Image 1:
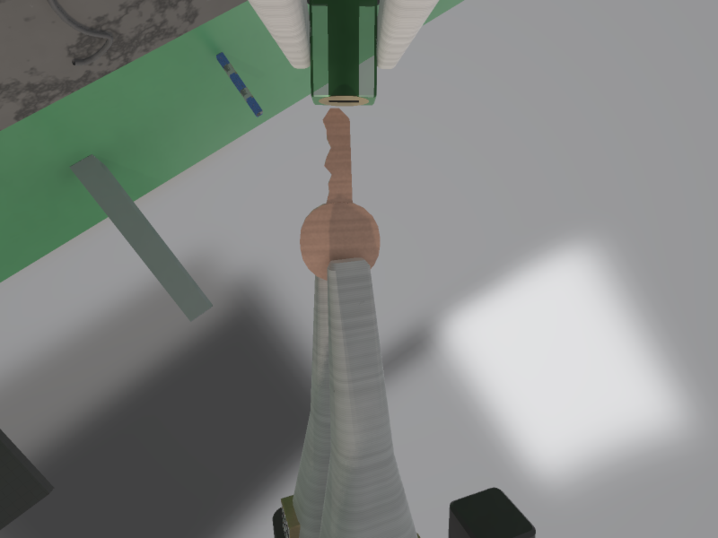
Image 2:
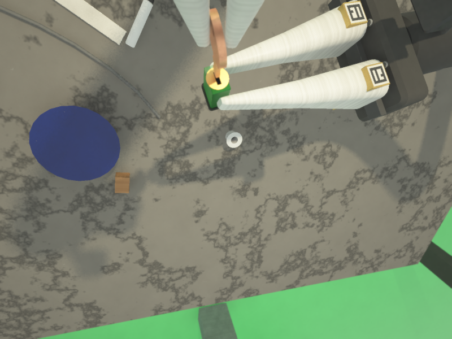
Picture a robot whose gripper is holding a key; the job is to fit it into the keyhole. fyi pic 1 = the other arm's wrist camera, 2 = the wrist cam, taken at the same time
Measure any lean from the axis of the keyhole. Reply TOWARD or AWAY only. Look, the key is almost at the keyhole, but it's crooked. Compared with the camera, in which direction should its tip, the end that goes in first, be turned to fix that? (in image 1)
AWAY
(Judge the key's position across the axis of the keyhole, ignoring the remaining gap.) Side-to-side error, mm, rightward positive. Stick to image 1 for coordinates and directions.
-2.8 mm
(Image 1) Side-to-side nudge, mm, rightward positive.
2.8 mm
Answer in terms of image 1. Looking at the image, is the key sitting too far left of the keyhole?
Yes
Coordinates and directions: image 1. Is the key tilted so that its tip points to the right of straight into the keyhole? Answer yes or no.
no
